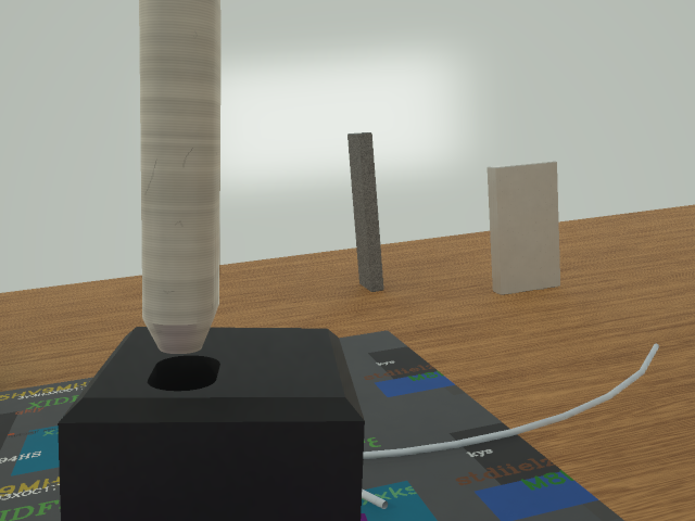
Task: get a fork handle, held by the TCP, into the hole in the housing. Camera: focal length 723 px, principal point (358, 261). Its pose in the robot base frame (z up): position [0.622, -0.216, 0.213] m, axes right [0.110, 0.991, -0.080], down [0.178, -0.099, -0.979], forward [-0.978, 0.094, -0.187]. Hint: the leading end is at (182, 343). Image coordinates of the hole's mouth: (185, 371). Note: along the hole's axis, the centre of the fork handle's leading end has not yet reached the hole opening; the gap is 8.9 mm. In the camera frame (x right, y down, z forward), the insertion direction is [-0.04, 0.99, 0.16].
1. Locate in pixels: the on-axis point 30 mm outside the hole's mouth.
(185, 155)
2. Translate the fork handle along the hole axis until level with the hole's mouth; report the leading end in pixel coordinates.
(183, 415)
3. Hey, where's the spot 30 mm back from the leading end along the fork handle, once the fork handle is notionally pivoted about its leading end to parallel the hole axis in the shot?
(182, 77)
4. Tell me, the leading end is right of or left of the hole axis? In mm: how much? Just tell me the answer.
0 mm
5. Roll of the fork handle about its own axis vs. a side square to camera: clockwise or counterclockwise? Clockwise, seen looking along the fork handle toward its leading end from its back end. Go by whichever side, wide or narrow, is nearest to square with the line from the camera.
Clockwise
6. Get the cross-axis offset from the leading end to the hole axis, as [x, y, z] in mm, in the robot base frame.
[-16.5, -1.8, 0.0]
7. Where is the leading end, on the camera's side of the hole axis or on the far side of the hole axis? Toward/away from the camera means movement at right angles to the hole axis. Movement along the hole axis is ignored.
Camera's side
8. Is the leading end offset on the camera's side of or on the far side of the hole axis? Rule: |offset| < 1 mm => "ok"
Camera's side
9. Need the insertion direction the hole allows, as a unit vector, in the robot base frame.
[0.01, -0.12, -0.99]
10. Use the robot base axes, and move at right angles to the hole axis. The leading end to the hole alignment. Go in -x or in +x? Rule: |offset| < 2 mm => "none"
-x
